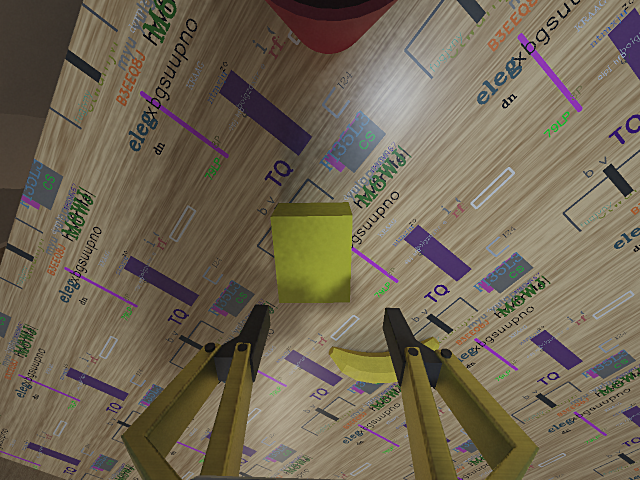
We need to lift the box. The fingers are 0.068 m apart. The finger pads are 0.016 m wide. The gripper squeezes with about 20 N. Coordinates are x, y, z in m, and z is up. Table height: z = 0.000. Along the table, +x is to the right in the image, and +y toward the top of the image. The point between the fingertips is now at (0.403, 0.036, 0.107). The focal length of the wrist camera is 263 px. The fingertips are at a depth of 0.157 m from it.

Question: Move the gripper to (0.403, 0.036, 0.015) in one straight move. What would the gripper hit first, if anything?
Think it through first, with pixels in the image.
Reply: Path of the gripper's tip: (326, 316) to (326, 249)
Height above the table: 0.107 m to 0.015 m
After 0.070 m, a finger hits the box at (285, 268).
Answer: The box

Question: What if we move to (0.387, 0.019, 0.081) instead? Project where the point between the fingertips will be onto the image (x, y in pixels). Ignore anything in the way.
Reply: (304, 311)

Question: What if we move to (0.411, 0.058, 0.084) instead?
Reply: (340, 266)

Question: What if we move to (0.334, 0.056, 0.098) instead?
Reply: (212, 279)

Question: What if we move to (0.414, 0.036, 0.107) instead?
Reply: (345, 317)

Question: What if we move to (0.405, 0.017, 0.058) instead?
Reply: (328, 295)

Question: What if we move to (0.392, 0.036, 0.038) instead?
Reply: (313, 261)

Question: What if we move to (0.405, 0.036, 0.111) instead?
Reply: (331, 322)

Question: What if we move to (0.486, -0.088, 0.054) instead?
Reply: (411, 383)
